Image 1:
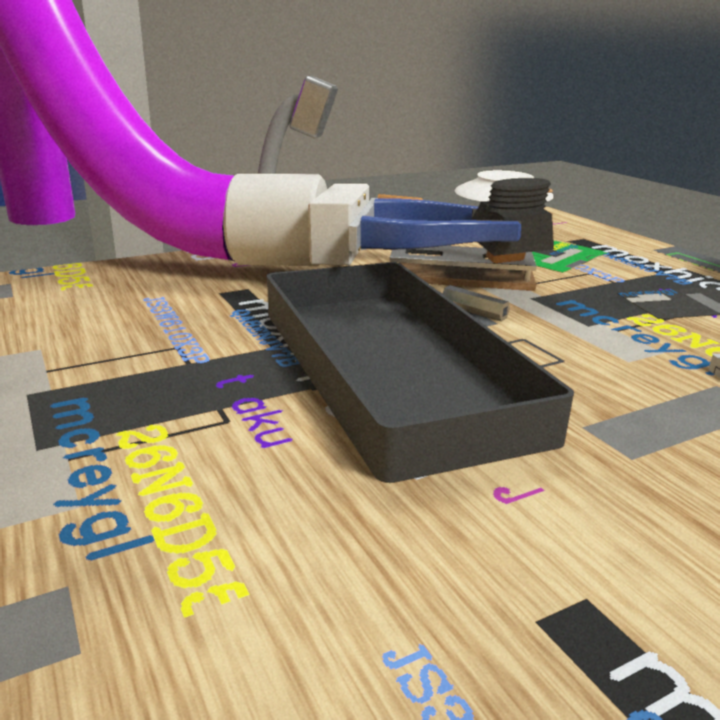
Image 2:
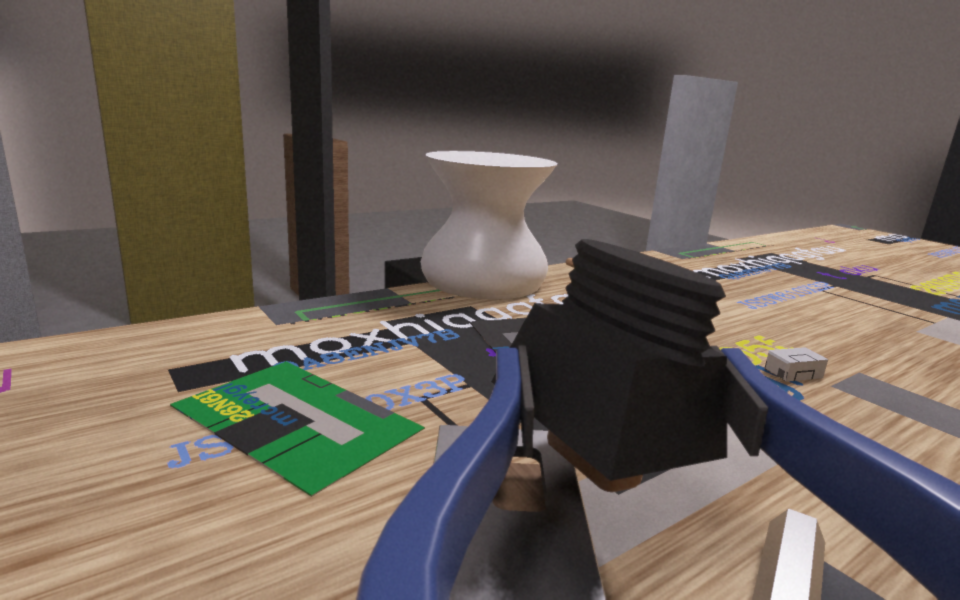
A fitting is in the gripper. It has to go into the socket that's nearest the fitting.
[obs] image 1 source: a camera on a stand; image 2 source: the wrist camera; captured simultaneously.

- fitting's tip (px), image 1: (505,258)
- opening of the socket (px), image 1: (501,257)
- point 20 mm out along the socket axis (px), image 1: (504,232)
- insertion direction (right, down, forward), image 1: [-0.02, 0.90, 0.43]
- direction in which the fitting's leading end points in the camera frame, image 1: [-0.07, 0.84, 0.54]
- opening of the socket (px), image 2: (518,475)
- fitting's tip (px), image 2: (590,462)
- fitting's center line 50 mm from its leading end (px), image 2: (633,298)
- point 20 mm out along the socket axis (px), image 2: (524,415)
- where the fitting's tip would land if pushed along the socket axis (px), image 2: (588,478)
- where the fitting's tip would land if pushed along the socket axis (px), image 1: (504,265)
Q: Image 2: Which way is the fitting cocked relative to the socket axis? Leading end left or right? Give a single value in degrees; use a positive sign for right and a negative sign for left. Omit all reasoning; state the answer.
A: -6
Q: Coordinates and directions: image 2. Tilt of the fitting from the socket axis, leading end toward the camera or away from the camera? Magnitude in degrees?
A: toward, 5 degrees
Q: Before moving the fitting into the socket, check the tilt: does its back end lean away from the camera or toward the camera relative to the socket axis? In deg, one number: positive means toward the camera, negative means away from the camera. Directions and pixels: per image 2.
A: -5
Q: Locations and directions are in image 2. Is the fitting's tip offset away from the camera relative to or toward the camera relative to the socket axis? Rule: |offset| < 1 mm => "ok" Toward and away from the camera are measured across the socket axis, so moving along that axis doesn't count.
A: away
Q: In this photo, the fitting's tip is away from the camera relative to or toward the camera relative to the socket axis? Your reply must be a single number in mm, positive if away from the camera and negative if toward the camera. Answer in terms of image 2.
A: 4
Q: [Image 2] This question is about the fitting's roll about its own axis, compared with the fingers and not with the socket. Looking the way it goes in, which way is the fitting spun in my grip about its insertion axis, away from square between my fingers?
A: Counterclockwise
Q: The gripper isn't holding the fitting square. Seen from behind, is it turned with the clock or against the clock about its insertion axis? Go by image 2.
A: It's turned against the clock.
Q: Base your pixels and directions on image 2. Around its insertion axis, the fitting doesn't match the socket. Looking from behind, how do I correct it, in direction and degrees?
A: Clockwise by 31°
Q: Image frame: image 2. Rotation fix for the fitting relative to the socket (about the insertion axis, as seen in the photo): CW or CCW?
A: CW
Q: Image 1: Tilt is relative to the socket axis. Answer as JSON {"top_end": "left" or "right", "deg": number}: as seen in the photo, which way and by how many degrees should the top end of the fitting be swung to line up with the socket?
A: {"top_end": "left", "deg": 5}
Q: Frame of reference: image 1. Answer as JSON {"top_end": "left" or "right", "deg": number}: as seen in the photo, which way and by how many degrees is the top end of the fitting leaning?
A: {"top_end": "right", "deg": 5}
